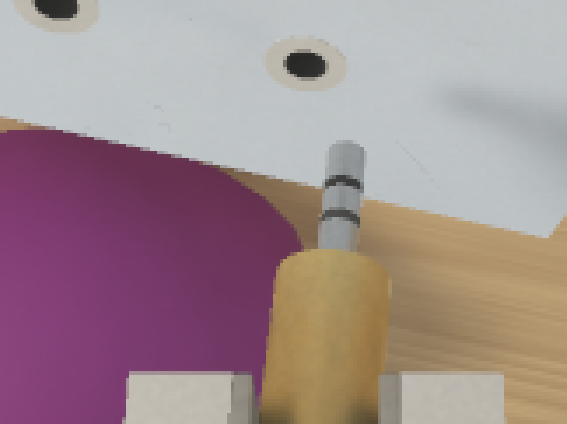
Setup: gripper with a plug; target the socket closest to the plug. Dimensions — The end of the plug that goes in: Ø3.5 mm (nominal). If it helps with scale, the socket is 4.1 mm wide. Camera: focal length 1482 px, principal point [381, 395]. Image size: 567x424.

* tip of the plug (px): [347, 148]
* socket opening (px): [306, 64]
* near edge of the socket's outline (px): [307, 50]
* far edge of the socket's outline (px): [305, 78]
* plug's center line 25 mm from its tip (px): [322, 393]
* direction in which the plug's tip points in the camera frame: [0.07, -0.89, 0.45]
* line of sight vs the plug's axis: 54°
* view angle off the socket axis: 51°
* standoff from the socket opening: 9 mm
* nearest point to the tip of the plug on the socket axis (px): [297, 145]
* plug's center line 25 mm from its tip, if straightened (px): [325, 393]
